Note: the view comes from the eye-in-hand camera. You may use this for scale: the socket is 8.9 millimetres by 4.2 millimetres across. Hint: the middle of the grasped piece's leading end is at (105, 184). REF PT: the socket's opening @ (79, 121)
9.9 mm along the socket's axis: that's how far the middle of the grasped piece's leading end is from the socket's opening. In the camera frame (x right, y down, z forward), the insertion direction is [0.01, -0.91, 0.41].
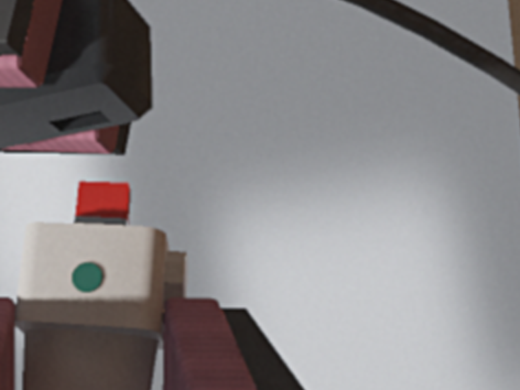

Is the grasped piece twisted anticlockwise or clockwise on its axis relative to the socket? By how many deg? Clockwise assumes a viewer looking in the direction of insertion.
clockwise, 18 degrees
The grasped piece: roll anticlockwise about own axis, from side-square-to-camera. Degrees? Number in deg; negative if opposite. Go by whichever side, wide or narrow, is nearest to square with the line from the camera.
9
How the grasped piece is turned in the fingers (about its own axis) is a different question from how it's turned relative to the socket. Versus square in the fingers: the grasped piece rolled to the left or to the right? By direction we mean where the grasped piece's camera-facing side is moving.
left
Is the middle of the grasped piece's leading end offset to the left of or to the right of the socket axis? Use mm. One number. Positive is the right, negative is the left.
3.9
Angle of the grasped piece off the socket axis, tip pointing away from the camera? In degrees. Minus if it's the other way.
-1
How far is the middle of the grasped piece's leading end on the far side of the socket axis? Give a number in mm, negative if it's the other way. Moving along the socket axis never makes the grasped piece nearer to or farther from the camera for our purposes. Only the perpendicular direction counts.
1.5
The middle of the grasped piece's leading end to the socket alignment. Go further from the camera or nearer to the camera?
nearer
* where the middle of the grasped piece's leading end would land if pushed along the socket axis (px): (104, 126)
